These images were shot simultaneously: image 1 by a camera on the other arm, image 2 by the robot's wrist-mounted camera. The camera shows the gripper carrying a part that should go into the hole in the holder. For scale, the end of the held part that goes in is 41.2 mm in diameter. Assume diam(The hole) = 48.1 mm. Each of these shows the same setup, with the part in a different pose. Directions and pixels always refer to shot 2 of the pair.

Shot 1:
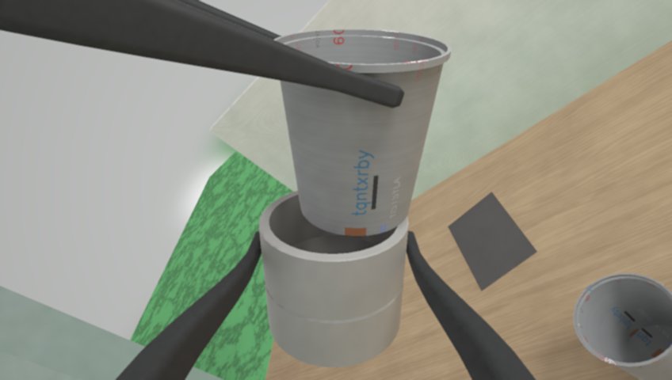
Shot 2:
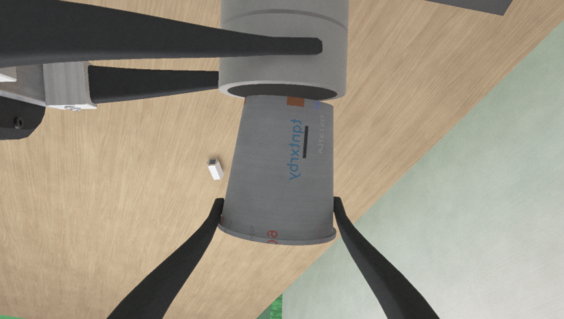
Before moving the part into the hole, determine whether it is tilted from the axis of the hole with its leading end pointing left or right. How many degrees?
Right, 4°
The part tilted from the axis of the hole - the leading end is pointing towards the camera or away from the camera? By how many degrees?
0°
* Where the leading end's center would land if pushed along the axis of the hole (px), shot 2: [289, 96]
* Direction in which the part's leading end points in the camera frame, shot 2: [0.10, -0.99, -0.03]

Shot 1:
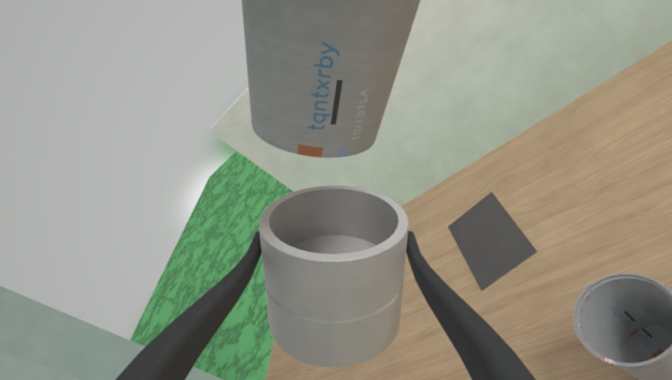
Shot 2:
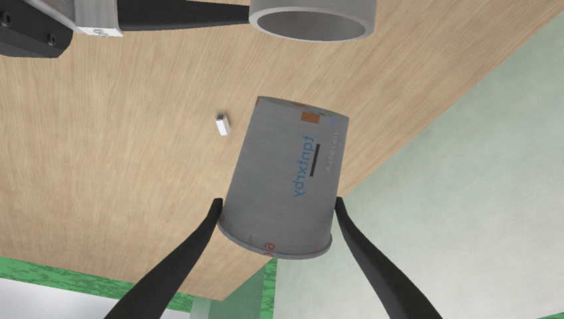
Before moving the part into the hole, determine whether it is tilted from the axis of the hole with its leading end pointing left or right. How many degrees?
Right, 8°
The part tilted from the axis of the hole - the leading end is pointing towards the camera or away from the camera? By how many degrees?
Towards, 6°
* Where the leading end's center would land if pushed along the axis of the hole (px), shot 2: [311, 24]
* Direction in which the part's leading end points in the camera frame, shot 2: [0.23, -0.95, -0.23]
